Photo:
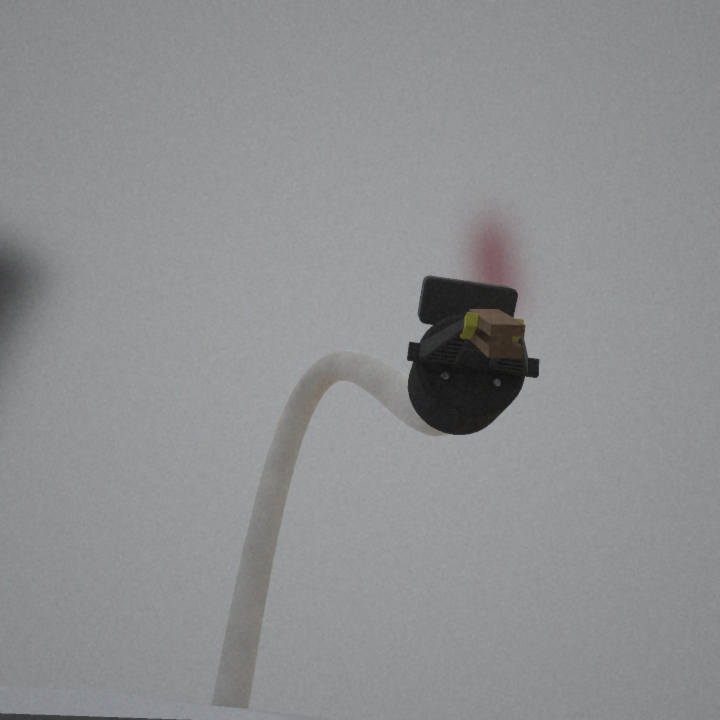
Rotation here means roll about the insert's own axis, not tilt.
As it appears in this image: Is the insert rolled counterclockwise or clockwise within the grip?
Counterclockwise
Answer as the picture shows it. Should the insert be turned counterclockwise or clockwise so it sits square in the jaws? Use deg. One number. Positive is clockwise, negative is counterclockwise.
6
